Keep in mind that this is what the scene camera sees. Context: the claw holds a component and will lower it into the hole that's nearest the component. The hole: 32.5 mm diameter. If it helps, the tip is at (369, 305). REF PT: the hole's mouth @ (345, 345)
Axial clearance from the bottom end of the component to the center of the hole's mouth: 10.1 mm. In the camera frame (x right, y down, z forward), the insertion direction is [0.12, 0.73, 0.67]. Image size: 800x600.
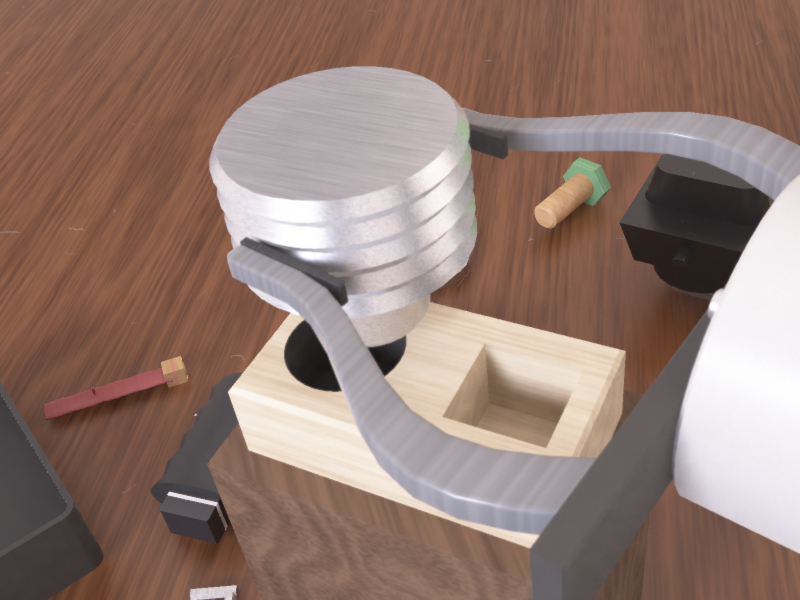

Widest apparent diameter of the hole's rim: 124 px
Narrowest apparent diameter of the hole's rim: 86 px
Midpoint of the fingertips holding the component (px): (332, 178)
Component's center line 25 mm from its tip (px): (355, 229)
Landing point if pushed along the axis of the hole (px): (375, 333)

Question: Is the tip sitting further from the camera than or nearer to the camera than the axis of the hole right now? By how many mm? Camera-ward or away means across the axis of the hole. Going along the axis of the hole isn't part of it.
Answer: Further, 2.0 mm

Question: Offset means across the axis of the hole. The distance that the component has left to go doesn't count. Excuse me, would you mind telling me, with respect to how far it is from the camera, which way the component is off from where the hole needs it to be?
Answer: Too far from the camera

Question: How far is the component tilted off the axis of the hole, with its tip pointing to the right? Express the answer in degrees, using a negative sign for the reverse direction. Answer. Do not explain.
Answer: 0

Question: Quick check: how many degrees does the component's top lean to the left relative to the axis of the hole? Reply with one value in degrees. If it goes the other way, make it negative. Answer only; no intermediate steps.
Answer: 0

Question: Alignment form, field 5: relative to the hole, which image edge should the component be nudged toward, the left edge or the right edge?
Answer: Left edge

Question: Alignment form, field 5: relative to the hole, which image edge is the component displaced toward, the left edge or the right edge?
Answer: Right edge
